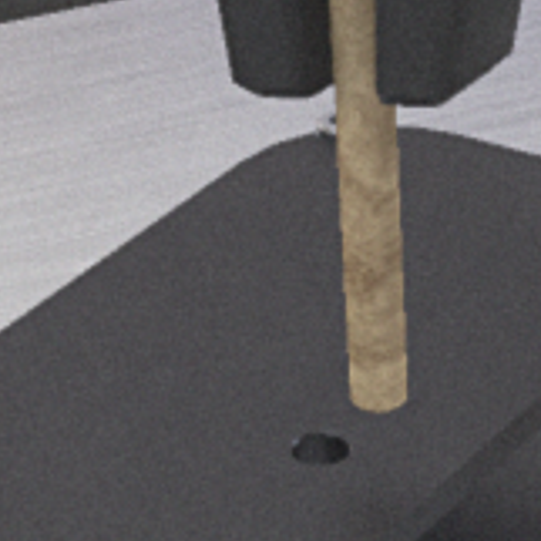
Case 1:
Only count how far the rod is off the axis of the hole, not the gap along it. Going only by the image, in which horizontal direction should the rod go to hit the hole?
Leftward
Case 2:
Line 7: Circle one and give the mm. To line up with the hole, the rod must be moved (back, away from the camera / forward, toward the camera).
Back, away from the camera, 2 mm
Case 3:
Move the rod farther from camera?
Yes
